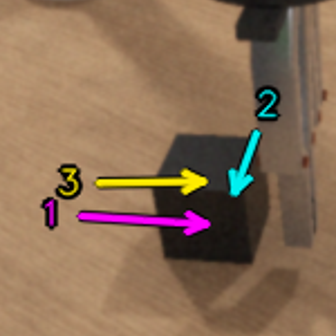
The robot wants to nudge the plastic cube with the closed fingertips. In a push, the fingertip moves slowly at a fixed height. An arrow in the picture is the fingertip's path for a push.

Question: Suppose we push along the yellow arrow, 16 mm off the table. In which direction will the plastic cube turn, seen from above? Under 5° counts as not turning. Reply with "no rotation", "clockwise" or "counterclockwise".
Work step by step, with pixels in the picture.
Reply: The push goes from [99, 183] to [202, 181].
In the picture, it goes mostly right.
The center of mass is at [214, 197]. Projected to the push's height, it's at [214, 203].
The push's line passes above the center of mass.
Pushing right, above the center of mass, turns it clockwise.
Answer: clockwise
